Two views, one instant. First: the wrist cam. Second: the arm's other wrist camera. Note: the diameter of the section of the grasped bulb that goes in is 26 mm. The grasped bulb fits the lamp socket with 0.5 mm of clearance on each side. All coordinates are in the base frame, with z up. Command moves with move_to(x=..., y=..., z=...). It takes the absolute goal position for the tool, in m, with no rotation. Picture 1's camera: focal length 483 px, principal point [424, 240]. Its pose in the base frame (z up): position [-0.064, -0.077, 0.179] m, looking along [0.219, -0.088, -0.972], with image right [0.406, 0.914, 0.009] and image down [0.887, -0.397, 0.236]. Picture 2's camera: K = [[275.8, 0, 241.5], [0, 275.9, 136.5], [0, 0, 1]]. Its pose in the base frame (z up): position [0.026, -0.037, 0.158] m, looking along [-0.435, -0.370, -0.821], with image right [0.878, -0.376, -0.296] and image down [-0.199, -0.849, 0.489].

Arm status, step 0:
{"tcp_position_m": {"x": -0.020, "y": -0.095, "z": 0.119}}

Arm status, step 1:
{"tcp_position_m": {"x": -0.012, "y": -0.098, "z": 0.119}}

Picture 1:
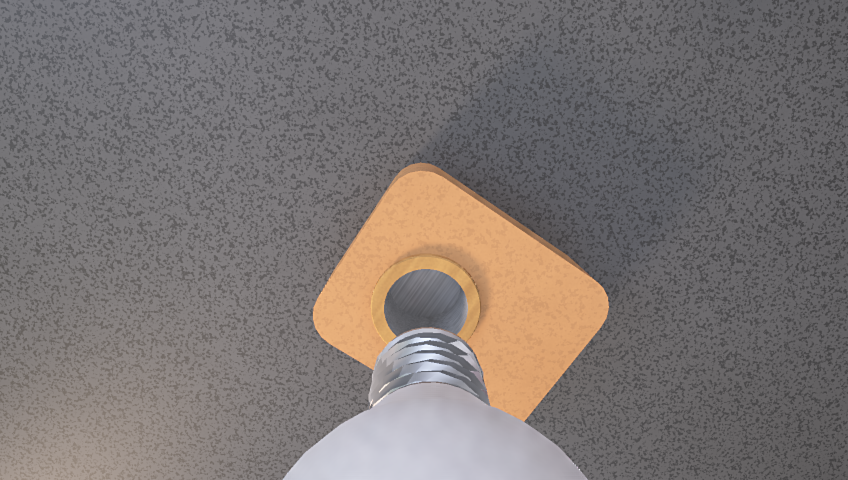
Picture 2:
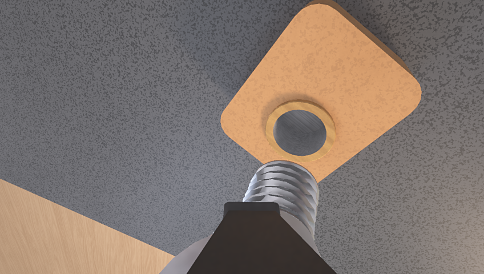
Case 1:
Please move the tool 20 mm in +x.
move_to(x=0.008, y=-0.098, z=0.119)
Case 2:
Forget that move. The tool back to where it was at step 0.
move_to(x=-0.020, y=-0.095, z=0.119)
